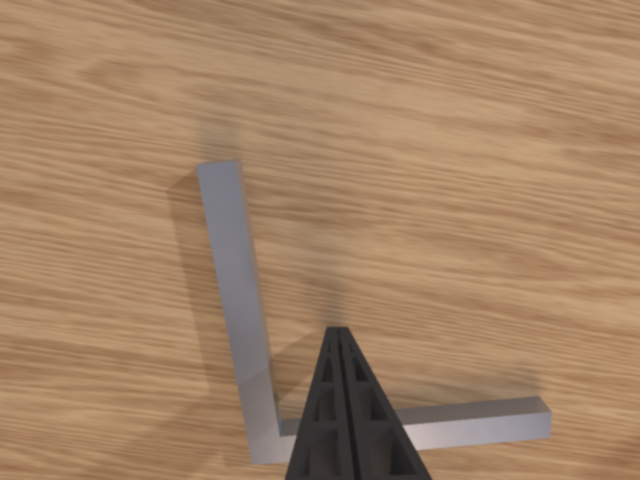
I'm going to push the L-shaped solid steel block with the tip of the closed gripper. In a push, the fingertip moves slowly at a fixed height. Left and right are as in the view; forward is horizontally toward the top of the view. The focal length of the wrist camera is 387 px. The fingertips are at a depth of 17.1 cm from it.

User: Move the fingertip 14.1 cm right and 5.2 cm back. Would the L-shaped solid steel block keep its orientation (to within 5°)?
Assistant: Yes.

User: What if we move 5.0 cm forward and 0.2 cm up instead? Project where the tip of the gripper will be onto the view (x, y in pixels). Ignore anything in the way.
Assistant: [338, 230]
